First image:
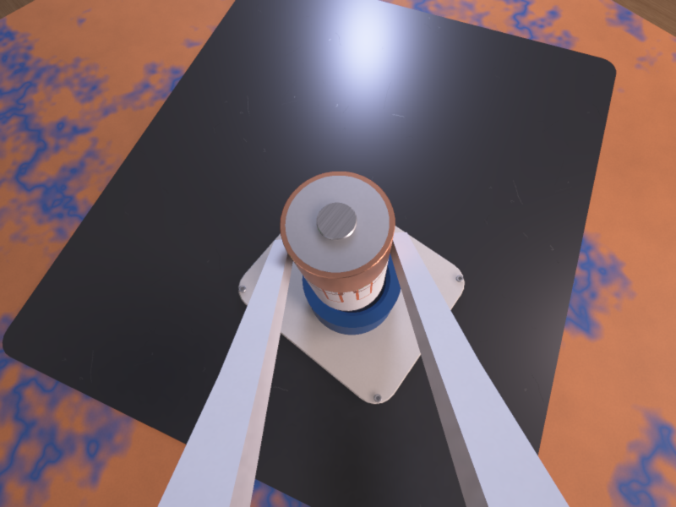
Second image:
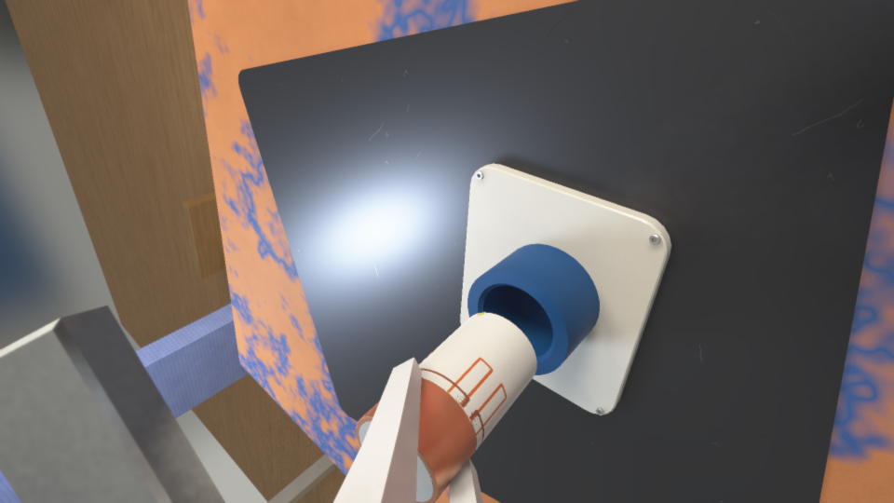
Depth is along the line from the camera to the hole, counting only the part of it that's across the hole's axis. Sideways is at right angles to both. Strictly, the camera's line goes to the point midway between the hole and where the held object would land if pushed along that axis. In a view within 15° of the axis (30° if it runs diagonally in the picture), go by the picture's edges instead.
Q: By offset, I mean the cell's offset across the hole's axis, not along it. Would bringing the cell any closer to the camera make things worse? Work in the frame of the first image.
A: Yes
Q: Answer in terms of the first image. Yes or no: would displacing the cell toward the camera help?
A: No
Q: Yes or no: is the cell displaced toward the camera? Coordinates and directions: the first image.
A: Yes
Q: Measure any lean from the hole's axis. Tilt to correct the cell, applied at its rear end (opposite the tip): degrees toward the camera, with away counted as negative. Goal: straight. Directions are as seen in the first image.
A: -2°
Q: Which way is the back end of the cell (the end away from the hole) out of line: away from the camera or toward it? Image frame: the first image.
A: Toward it
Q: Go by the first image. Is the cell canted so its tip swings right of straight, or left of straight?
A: Right
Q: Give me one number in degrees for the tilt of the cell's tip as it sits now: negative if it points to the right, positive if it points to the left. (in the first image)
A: -2°
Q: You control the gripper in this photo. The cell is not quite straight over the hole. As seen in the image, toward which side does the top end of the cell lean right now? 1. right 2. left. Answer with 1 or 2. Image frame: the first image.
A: 2
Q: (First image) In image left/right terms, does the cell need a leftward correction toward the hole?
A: No
